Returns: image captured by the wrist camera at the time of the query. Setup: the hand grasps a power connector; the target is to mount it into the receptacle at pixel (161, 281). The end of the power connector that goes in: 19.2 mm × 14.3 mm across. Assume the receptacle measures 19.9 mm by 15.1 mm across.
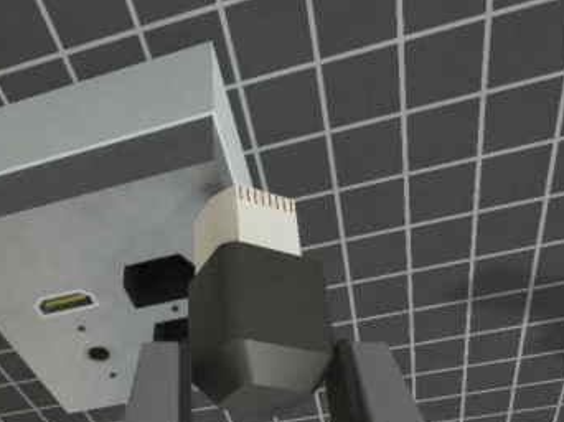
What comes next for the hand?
Tilt the power connector's rear end 13° toward the camera, pivoting on its tip. Twist it 40° counterclockwise, as seen from its rear end. Move the power connector 20 mm left and 25 mm away from the camera. Then slide it straight in.
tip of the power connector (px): (248, 212)
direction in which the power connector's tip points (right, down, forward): [-0.02, -0.88, 0.48]
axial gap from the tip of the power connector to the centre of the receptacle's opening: 5 mm
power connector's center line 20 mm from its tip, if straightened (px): (254, 278)
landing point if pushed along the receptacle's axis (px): (247, 197)
